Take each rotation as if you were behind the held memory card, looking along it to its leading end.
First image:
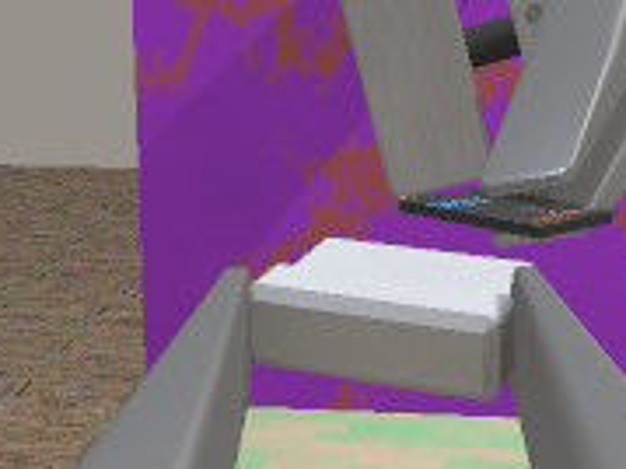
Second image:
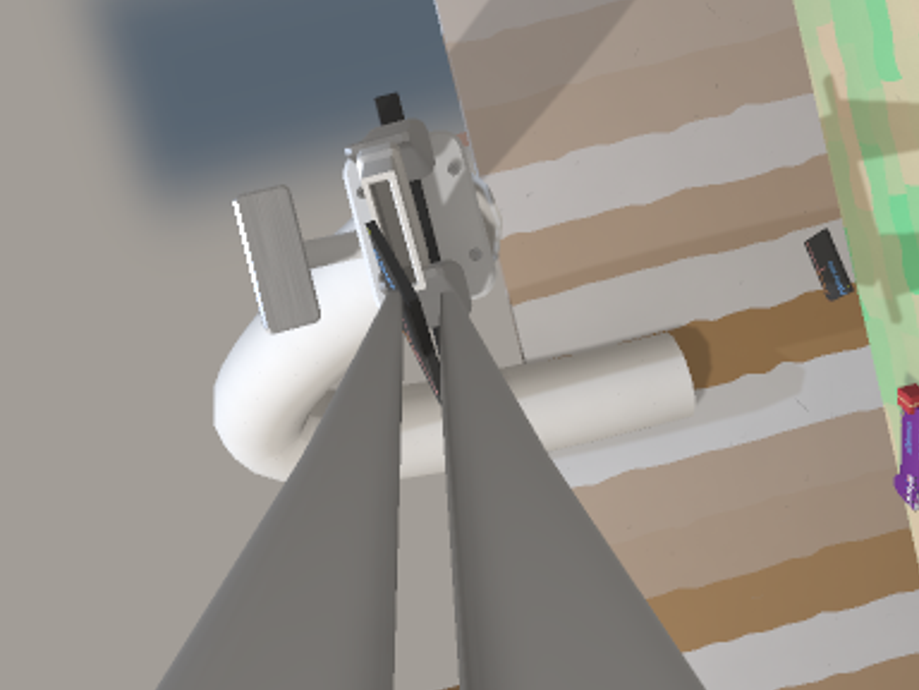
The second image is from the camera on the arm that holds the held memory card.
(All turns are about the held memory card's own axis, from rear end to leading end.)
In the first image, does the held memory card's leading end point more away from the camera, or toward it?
toward

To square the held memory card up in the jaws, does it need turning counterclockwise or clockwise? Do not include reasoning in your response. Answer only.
clockwise
